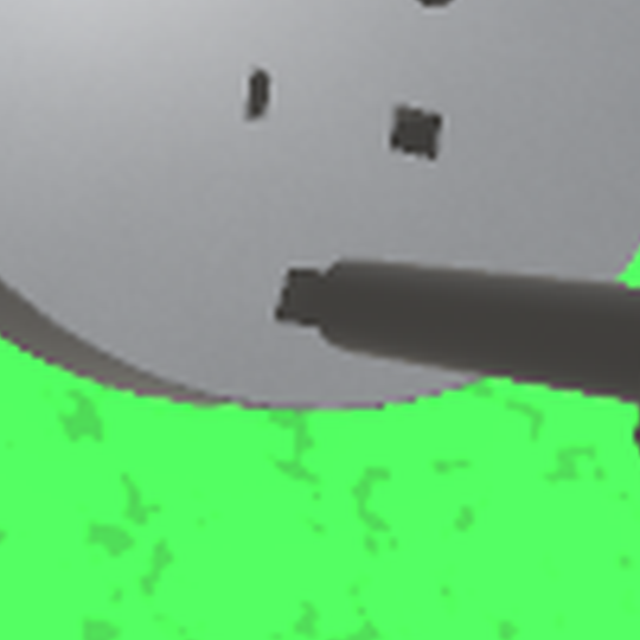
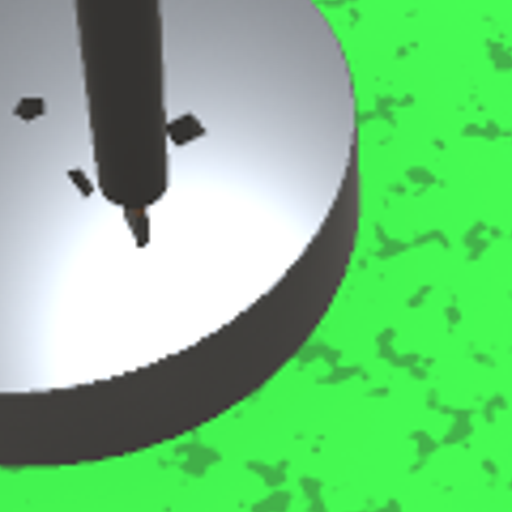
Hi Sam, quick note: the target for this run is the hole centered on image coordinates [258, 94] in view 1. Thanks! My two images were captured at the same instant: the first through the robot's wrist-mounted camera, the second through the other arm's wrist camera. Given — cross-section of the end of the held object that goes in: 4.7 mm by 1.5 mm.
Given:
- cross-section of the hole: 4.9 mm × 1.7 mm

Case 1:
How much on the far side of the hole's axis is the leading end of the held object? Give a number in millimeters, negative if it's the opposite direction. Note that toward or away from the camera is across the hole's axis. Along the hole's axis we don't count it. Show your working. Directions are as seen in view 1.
View 1: tip at (289, 296), hole at (258, 94)
View 2: tip at (138, 232), hole at (81, 181)
Let g be the gap along the axis, d the offset away from view 1's camera, and s the offset downward in view 1
s ≈ 17.0 mm
In view 1 it looks -2.0 mm out along the axis: 0.47 g + 0.88 d - 0.07 s = -2.0
In view 2 it looks 4.3 mm across the axis (right is positive): 0.82 d + 0.57 s = 4.3
Solving: g = 10.6 mm, d = -6.6 mm
=> -6.6
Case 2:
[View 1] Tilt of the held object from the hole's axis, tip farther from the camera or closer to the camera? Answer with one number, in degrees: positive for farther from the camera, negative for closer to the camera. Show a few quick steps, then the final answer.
If it were straight, the held object would be seen about 28° from end-on
It's seen about 30° from end-on
Its back end leans 30 - 28 = 2° farther from the camera, so its tip points closer to the camera
=> -2
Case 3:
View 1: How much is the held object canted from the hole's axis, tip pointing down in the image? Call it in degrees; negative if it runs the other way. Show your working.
Tip at (289, 296)
30 mm back along its center line: (534, 330)
If it were straight, that would be at (513, 291)
The difference has a component of 40.8 px down in the image
At about 14.87 px/mm, that's 40.8 / 14.87 = 2.7 mm
Its back end leans asin(2.7 / 30) = 5° that way, so its tip points up in the image
=> -5
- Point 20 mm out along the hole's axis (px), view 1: (386, 71)
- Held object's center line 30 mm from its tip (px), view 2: (120, 35)
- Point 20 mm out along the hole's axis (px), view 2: (50, 63)
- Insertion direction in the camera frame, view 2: [0.04, 0.61, 0.79]
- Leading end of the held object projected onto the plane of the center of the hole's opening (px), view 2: (152, 291)
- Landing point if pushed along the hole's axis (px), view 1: (224, 298)
